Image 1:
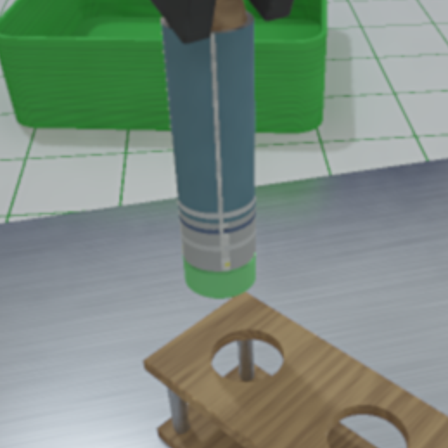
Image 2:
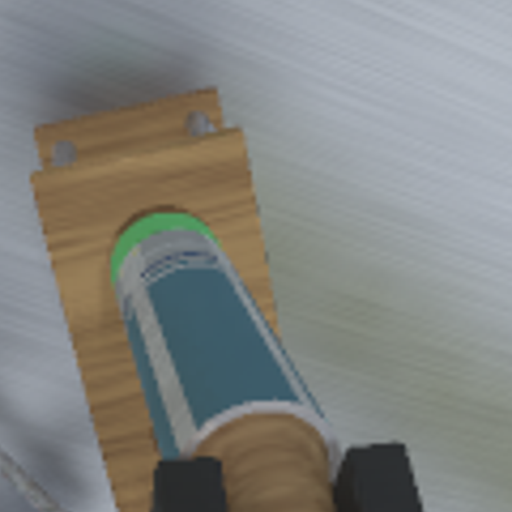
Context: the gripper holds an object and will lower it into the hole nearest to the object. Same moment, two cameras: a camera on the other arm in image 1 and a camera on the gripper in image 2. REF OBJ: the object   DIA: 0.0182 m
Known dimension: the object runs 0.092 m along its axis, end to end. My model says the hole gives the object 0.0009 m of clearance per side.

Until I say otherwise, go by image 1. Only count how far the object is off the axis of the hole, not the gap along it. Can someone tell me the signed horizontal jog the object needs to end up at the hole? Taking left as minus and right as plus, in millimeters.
+6 mm
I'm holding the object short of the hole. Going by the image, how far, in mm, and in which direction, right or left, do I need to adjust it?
6 mm, right
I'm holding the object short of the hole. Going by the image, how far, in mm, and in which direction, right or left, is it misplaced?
6 mm, left
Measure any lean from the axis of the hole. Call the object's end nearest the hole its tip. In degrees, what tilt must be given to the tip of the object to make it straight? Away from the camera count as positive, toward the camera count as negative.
+4°
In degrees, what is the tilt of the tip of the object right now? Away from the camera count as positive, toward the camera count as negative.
-4°
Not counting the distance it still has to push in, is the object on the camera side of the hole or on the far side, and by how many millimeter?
On the far side, 6 mm.
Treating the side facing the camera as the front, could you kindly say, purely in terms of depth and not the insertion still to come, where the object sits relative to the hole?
Behind it
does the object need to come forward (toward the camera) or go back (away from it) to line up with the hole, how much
forward, 6 mm
